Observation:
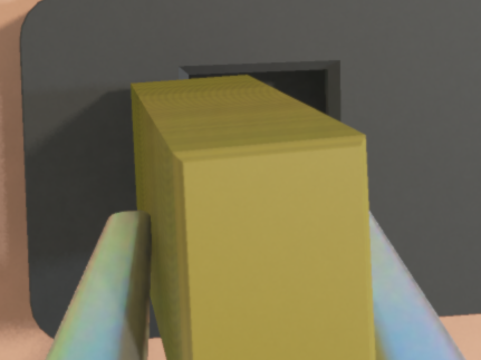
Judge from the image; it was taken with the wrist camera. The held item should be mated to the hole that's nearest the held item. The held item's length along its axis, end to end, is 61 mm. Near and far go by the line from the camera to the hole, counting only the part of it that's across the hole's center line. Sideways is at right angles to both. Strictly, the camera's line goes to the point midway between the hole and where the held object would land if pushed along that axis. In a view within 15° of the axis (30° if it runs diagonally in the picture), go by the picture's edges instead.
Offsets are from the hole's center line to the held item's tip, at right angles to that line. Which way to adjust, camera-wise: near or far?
Far.
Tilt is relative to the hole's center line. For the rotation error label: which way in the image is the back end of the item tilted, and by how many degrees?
Right, 6°
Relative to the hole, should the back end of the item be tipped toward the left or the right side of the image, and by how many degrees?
Toward the left side, 6 degrees
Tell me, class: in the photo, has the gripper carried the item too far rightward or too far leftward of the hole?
It has carried it too far leftward.
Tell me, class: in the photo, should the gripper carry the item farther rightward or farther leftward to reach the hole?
It should carry it farther rightward.
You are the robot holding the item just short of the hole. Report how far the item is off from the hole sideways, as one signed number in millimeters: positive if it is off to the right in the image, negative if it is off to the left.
-11.5 mm
